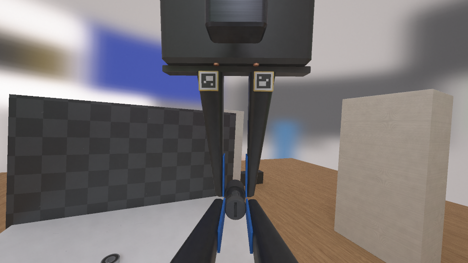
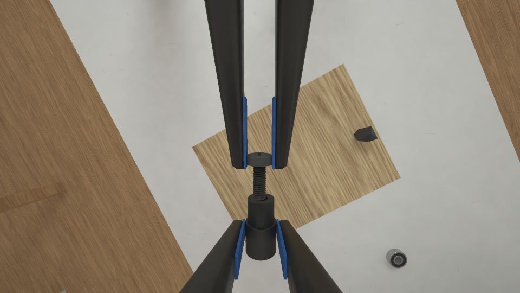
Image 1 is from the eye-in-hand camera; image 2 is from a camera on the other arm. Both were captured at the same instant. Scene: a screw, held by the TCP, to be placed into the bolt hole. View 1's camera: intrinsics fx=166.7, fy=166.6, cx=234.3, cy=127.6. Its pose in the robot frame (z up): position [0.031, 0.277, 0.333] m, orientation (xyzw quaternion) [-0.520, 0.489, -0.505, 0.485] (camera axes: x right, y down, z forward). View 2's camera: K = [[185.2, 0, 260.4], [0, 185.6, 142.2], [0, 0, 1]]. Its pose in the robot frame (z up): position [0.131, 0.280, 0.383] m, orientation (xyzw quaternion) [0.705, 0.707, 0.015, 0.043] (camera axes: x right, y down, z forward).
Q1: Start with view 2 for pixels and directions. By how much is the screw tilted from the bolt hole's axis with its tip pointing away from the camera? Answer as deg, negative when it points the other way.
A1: 0

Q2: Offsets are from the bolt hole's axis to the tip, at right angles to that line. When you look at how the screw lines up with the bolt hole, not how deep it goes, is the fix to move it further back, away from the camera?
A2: Yes

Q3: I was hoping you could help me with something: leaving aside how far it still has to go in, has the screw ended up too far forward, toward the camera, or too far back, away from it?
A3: forward
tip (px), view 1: x=235, y=194
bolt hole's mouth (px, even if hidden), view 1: x=234, y=203
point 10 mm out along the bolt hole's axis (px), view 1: x=234, y=209
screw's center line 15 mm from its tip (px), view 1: x=235, y=202
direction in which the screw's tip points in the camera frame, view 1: [0.01, 0.01, 1.00]
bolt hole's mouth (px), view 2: x=260, y=198
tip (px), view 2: x=259, y=198
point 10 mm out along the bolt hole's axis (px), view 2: x=260, y=183
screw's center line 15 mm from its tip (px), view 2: x=259, y=174
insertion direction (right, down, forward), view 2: [0.00, 0.99, 0.11]
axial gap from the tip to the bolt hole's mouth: 4.0 mm
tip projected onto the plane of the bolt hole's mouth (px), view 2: x=259, y=204
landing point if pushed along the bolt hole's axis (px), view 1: x=235, y=192
